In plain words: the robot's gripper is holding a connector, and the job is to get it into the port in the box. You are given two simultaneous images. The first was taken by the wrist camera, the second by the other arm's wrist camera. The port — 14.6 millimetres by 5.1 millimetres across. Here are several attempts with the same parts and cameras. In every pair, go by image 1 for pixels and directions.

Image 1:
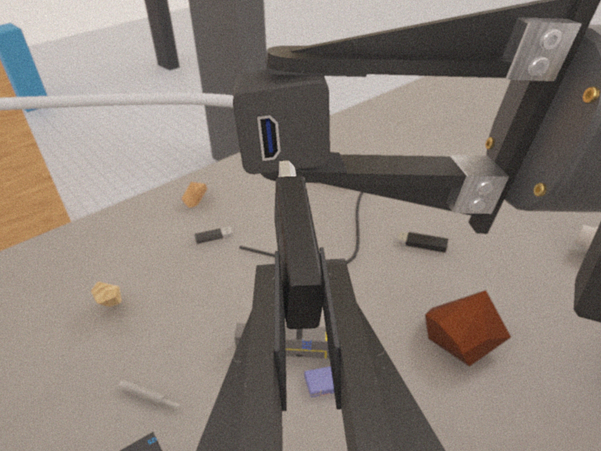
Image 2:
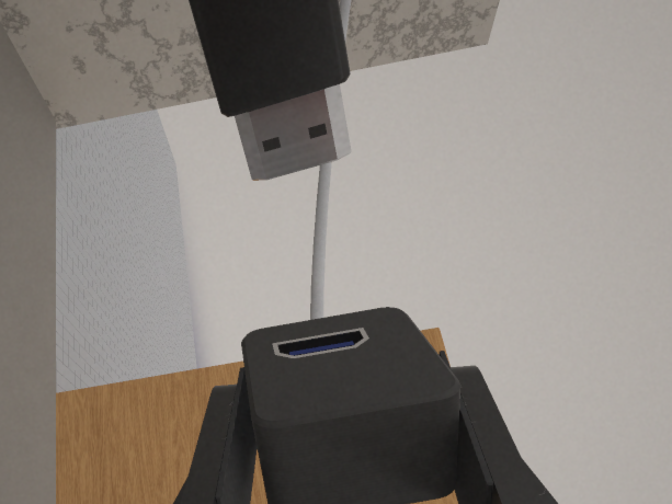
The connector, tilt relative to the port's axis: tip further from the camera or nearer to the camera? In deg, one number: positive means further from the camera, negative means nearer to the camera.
-7
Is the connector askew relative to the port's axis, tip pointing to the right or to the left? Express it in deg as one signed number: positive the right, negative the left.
-2
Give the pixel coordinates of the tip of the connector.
(285, 180)

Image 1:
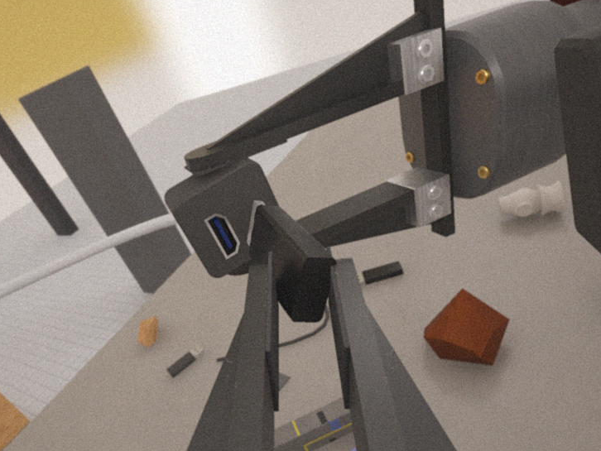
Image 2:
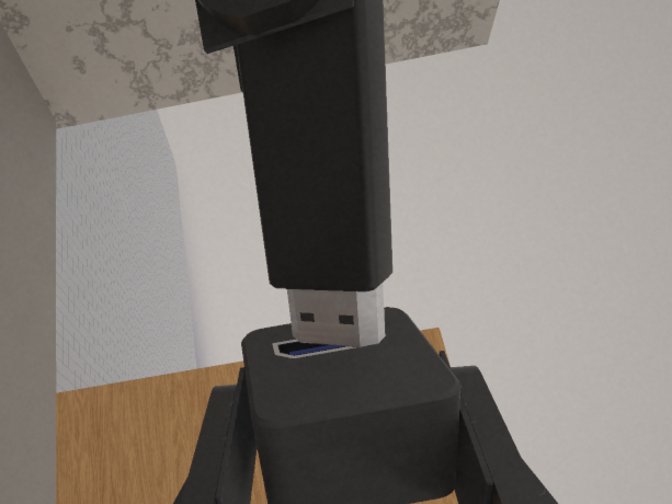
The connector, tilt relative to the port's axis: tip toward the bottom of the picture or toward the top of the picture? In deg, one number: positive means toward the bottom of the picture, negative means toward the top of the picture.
-1
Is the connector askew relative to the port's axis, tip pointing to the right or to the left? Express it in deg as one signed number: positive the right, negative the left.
5
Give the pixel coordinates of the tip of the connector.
(256, 221)

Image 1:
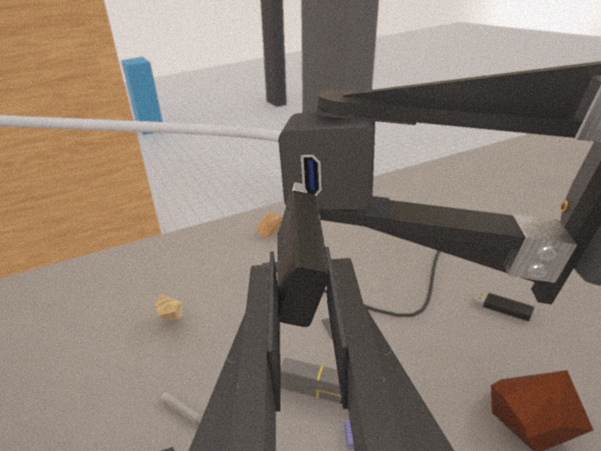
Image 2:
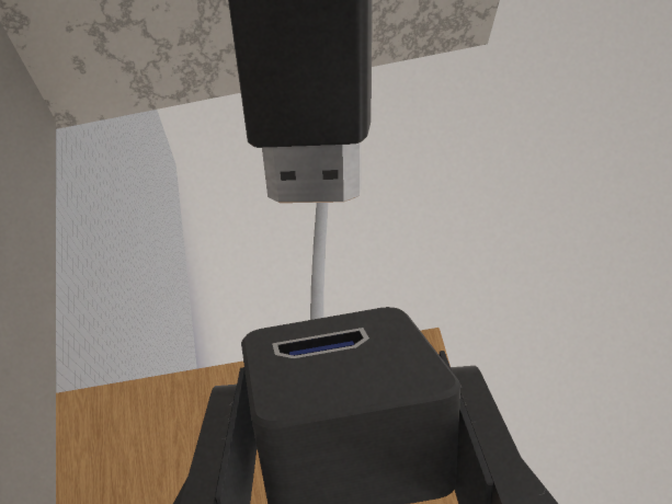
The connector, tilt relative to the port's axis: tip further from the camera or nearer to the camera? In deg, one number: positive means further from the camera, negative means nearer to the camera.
4
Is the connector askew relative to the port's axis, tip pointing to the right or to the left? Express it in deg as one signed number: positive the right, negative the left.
-11
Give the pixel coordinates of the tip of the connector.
(295, 203)

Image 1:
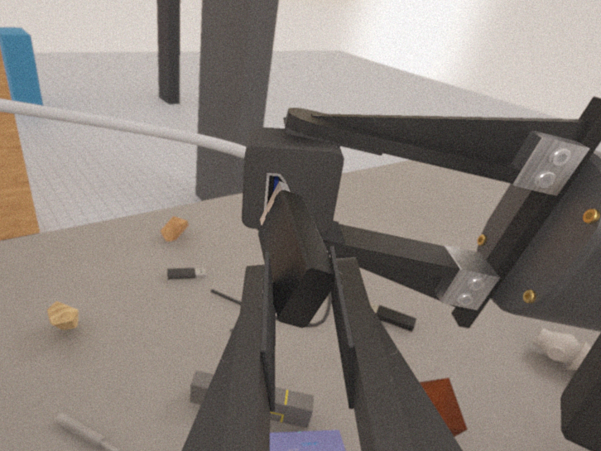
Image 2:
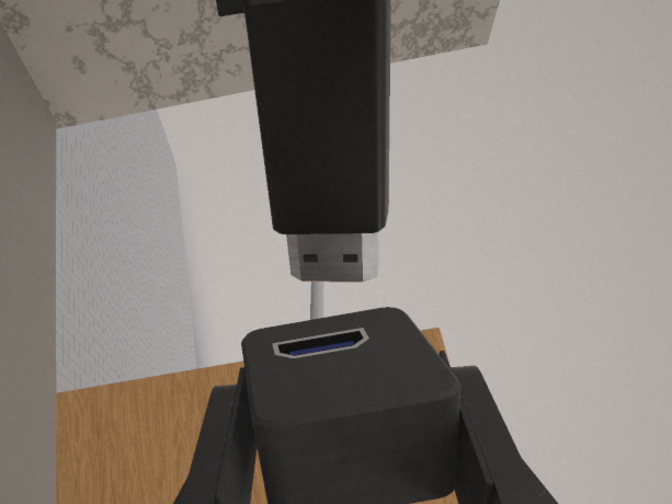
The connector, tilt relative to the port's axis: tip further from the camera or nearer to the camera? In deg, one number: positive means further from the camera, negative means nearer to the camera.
-1
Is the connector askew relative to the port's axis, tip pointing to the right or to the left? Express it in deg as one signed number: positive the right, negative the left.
-9
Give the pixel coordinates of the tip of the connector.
(275, 202)

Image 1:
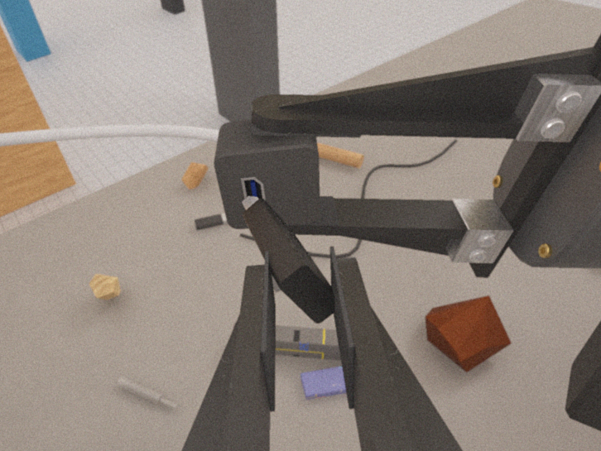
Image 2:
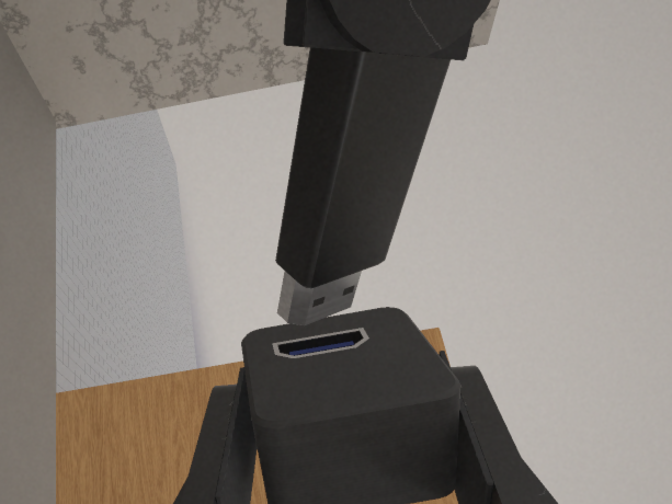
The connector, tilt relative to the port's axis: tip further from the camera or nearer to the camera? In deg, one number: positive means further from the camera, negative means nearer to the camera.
16
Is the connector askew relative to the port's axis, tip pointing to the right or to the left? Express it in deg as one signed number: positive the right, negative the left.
-14
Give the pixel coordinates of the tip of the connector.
(260, 211)

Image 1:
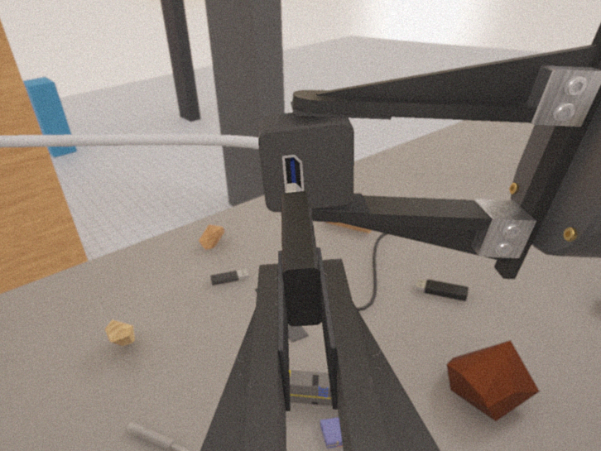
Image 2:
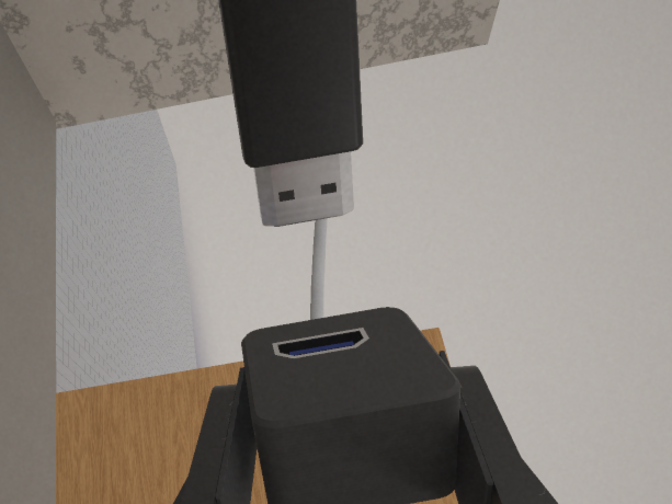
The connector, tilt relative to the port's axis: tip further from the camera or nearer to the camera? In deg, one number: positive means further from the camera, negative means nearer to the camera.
0
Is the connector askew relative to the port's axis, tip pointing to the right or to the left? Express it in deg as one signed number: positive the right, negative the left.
0
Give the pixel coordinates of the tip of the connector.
(295, 203)
